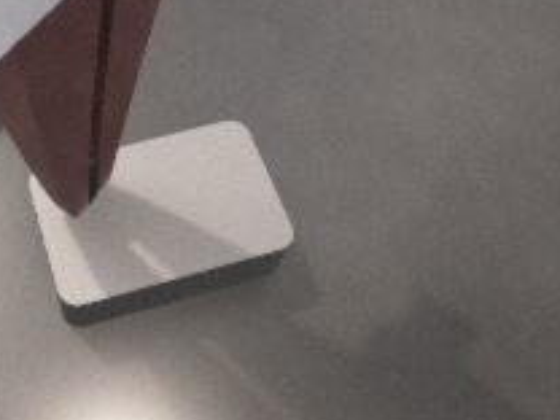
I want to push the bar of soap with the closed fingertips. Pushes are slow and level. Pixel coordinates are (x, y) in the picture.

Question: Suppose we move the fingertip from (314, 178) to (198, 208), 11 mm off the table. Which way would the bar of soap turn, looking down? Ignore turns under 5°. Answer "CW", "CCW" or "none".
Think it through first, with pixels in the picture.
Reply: In the picture, it goes mostly left.
The center of mass is at (156, 221).
The push's line passes through the center of mass.
Pushing left, through the center of mass, slides it with almost no turn.
Answer: none
